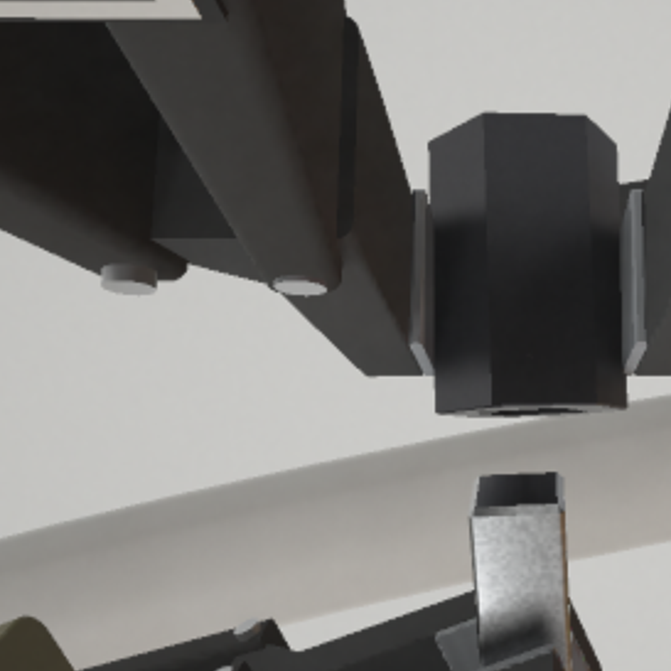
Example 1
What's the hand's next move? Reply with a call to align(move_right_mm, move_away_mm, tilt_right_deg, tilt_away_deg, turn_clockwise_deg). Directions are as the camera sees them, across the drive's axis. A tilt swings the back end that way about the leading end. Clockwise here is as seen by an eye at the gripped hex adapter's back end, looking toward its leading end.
align(-2.8, -9.0, -1, -23, -21)
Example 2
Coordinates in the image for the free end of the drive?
(517, 489)
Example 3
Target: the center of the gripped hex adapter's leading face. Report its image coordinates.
(532, 412)
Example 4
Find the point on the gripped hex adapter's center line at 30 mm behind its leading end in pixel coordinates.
(526, 204)
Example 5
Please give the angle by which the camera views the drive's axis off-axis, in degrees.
67°
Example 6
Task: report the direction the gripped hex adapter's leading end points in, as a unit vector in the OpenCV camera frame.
[0.03, 1.00, -0.08]
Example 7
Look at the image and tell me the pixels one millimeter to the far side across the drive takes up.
3.0
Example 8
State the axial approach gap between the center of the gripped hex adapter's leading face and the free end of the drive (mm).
8 mm
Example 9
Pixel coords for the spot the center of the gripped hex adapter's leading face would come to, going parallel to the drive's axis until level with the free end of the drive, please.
(535, 462)
